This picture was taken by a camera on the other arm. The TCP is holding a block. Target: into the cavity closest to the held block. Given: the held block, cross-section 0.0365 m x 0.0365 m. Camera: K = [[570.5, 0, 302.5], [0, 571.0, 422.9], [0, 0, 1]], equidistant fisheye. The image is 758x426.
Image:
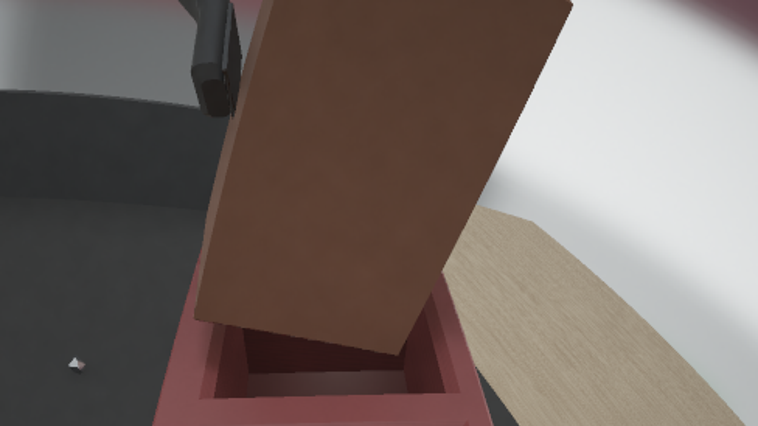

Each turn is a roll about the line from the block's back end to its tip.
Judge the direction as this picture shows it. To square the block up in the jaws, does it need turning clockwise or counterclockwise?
Clockwise

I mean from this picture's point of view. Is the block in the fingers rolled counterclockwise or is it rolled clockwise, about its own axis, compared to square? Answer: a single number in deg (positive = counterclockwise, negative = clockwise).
4.6

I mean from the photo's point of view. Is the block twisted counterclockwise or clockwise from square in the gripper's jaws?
Counterclockwise

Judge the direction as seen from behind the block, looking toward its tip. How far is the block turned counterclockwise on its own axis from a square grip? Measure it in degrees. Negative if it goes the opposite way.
4.6
